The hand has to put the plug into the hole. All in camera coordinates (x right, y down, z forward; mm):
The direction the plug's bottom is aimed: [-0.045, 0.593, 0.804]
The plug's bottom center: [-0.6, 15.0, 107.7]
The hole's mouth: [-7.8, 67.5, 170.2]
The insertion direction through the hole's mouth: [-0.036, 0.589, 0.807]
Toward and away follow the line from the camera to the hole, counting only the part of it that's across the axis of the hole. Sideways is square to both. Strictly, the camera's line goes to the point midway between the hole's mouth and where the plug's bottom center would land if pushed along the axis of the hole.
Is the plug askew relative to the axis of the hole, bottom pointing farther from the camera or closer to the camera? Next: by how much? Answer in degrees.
0°
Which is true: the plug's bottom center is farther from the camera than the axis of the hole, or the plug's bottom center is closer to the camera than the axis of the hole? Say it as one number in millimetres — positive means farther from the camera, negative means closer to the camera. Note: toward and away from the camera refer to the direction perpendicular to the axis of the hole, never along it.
+5.5
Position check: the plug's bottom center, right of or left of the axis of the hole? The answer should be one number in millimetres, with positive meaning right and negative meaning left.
+4.2
